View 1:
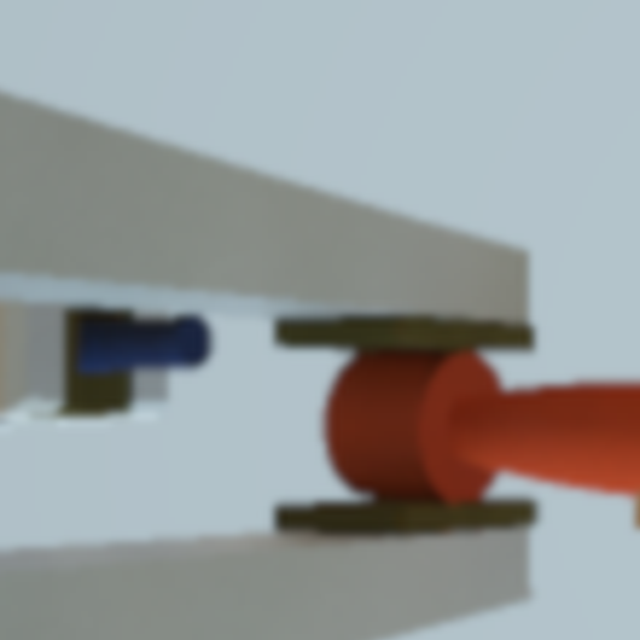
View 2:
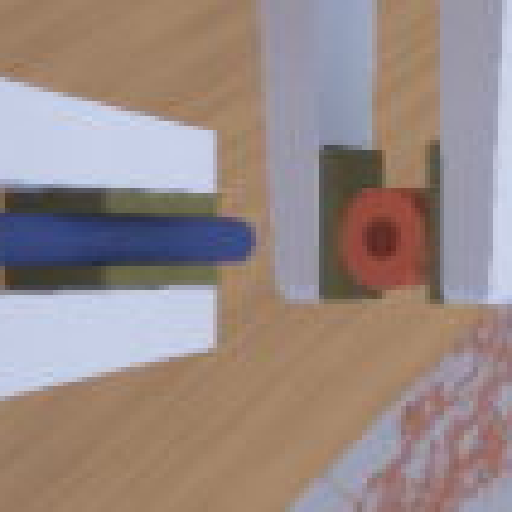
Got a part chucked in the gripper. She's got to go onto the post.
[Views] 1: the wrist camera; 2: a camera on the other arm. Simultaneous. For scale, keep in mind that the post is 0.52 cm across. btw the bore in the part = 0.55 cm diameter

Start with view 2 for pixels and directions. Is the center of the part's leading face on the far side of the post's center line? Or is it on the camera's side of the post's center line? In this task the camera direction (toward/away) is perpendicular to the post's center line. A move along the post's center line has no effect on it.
Camera's side
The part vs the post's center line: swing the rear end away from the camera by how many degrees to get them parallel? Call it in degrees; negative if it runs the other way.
3
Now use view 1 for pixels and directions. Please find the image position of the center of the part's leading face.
[368, 422]
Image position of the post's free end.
[195, 341]
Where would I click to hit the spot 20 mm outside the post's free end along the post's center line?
[350, 335]
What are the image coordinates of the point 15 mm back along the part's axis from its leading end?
[500, 430]
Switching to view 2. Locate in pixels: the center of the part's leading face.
[381, 238]
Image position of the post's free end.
[237, 240]
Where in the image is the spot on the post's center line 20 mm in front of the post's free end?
[319, 241]
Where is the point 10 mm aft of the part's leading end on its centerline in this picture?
[418, 237]
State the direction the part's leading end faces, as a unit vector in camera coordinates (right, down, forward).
[-0.38, 0.02, -0.93]
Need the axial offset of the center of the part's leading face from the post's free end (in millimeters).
22.5
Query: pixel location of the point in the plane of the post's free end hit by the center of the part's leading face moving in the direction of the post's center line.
[294, 237]
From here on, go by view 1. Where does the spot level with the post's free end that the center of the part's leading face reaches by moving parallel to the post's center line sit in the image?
[192, 423]
